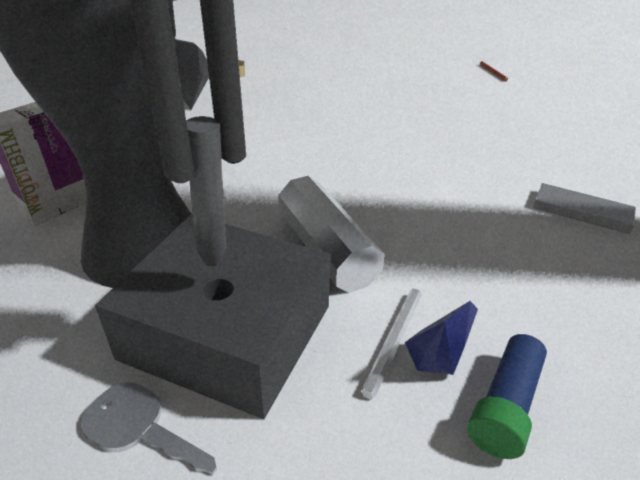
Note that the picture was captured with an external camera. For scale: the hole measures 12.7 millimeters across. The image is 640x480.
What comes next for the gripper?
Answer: Tilt the grasped rod's rear end 3.1° left, pivoting on its lower end. Shift the grasped rod 0.6 mm right and 3.5 mm towards the camera. Then push it straight in.
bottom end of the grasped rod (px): (212, 260)
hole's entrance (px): (218, 289)
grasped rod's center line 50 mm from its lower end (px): (203, 150)
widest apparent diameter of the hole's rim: 32 px
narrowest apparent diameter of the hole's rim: 21 px
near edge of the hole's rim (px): (219, 300)
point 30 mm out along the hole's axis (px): (209, 231)
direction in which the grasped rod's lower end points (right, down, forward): [-0.07, 0.78, 0.63]
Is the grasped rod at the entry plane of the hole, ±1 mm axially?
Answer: no
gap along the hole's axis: 12.9 mm
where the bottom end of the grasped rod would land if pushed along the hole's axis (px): (215, 284)
